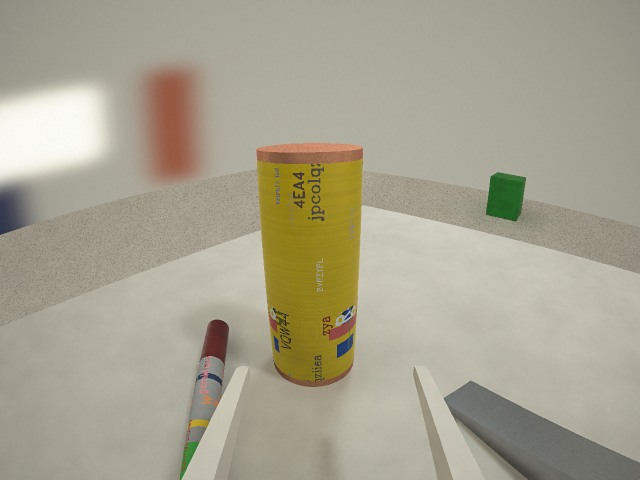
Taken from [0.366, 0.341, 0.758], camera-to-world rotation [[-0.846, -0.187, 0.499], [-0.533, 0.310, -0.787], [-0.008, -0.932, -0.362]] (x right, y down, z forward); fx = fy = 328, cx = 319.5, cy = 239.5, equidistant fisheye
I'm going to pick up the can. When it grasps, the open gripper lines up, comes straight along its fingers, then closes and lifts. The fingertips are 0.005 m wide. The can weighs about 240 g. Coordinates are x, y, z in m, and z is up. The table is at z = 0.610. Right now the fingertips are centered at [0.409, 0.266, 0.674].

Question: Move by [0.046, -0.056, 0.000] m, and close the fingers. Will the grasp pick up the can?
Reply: Yes.

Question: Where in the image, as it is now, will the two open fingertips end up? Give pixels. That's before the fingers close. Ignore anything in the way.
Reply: [258, 278] and [366, 278]
